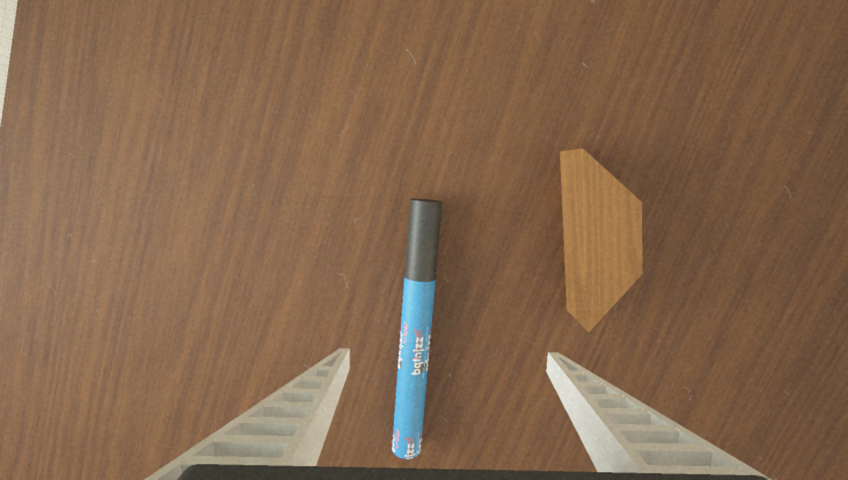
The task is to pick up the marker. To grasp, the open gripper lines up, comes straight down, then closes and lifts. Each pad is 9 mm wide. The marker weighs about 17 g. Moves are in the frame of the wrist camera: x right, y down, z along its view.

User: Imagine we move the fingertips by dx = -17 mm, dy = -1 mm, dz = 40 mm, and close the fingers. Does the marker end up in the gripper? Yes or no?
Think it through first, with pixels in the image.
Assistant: Open fingertips: (332, 333) and (492, 336)
Their height above the table: 8 mm
Way in: clear.
The fingers overlap it by 8 mm from their tips.
Width at the pads: 15 mm
Once gripped, the pads press on it head-on.
Weight: about 17 g
Center of mass: (415, 331), 2 mm horizontally from the middle of where it's gripped
The pads can hold that.
Answer: Yes
